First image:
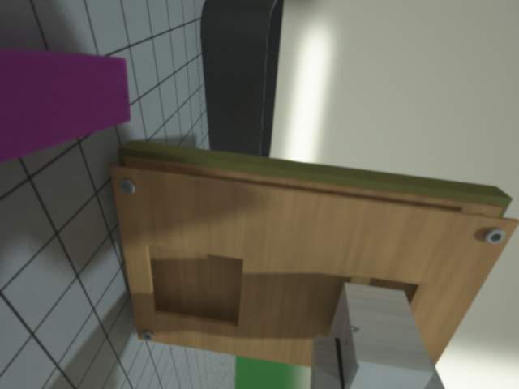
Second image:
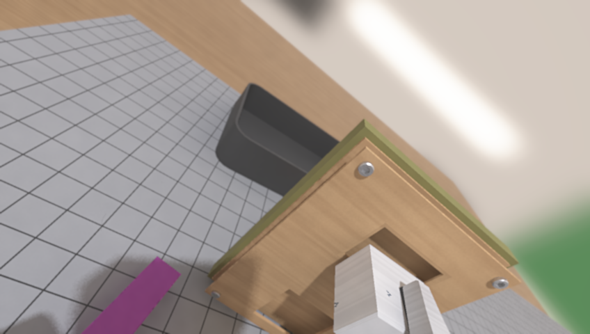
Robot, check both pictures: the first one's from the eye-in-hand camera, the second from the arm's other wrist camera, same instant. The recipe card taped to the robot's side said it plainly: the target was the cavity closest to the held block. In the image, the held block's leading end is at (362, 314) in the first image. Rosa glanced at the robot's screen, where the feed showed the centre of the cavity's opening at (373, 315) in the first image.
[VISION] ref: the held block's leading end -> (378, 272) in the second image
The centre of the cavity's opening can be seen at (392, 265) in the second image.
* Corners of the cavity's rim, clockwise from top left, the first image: (352, 276), (420, 286), (391, 349), (333, 340)
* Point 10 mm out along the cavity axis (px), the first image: (379, 339)
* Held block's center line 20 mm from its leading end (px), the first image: (373, 370)
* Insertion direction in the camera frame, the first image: [0.11, -0.45, 0.89]
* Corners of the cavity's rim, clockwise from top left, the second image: (343, 255), (384, 228), (444, 276), (399, 297)
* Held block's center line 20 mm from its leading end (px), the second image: (385, 320)
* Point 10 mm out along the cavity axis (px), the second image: (395, 286)
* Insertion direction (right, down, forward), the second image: [0.20, -0.48, 0.85]
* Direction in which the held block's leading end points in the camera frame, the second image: [0.16, -0.51, 0.84]
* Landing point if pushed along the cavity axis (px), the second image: (378, 267)
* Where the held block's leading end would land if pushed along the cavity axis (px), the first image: (360, 308)

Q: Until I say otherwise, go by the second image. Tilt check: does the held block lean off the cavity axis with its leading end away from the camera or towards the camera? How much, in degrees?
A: Towards, 2°

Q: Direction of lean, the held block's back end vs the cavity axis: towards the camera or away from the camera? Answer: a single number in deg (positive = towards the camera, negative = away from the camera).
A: -2

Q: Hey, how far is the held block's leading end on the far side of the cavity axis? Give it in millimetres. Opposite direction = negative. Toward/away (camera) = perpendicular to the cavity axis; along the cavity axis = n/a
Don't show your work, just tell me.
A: +1.0

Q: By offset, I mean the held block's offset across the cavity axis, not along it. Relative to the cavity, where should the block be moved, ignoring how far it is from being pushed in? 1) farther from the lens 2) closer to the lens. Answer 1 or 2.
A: 2

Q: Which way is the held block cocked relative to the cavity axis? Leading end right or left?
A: Left

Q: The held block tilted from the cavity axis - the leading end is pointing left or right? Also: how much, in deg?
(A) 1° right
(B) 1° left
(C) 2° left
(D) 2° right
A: C

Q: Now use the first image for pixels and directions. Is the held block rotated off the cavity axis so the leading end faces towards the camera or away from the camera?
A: Towards

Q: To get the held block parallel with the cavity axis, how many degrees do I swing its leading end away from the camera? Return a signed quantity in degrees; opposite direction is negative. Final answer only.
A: +3
